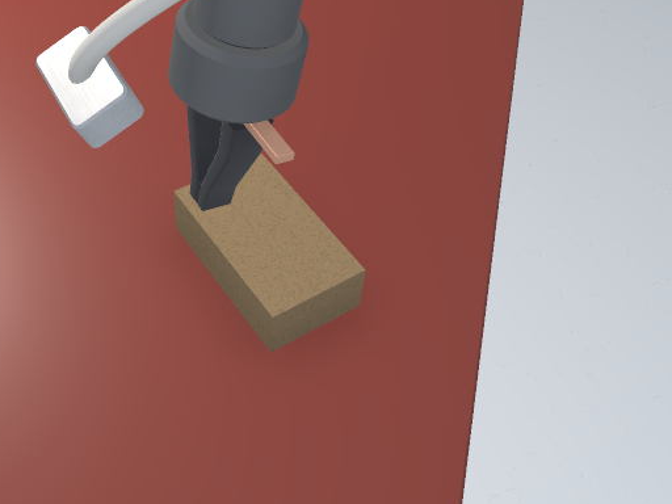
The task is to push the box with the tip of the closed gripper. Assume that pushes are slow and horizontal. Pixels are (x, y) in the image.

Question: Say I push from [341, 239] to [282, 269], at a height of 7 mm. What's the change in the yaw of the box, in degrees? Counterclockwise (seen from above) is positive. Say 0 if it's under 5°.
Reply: -13
